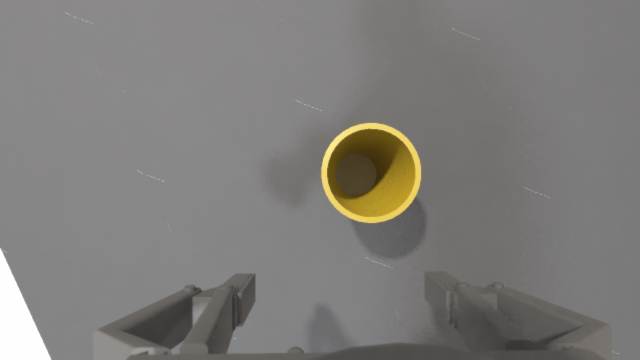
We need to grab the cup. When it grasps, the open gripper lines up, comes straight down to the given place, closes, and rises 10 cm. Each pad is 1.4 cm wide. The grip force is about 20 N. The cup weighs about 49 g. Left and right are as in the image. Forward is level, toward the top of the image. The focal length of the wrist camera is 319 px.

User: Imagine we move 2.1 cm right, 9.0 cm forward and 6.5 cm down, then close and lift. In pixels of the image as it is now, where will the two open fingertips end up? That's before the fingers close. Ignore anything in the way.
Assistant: [302, 132] and [424, 131]

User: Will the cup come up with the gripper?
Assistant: No

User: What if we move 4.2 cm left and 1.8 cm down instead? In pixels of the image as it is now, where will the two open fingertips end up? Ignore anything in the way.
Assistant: [189, 276] and [341, 274]

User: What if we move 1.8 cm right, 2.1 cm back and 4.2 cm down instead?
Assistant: [296, 297] and [431, 295]
